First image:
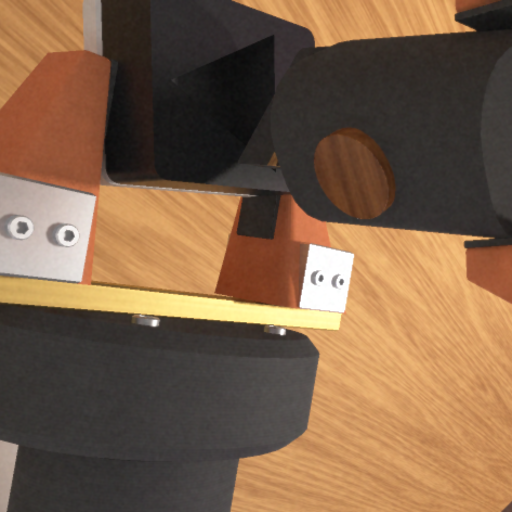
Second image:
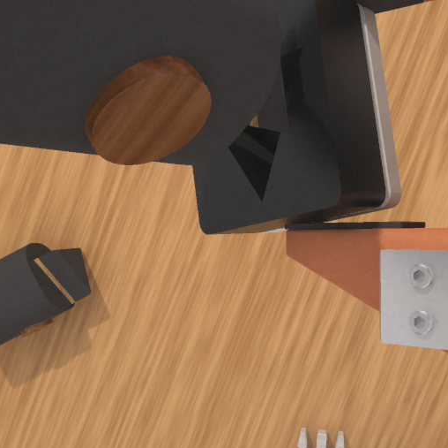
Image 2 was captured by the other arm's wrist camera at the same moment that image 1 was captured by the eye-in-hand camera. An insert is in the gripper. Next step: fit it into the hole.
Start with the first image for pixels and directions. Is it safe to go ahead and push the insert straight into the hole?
No. Tilt the insert's rear end 5° toward the top of the picture, pivoting on its tip. Roll it 29° clockwise, as seen from its rear end. Move the insert 8.4 mm toward the top of the picture and 4.6 mm to the near side. Then slide it straight in.
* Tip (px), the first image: (292, 130)
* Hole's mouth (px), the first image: (243, 96)
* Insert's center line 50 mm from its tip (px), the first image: (487, 133)
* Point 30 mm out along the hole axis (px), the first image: (349, 80)
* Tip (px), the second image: (243, 65)
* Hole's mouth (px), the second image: (250, 115)
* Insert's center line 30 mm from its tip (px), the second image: (110, 18)
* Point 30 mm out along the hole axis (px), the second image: (123, 91)
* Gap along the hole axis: 7.9 mm
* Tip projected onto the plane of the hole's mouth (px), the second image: (271, 73)
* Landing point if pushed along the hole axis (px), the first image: (267, 133)

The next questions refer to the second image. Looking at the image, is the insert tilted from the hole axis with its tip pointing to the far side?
Yes

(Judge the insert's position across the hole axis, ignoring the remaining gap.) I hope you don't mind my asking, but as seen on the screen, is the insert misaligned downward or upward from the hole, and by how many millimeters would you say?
Upward, 9.0 mm

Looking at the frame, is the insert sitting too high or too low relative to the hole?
Too high
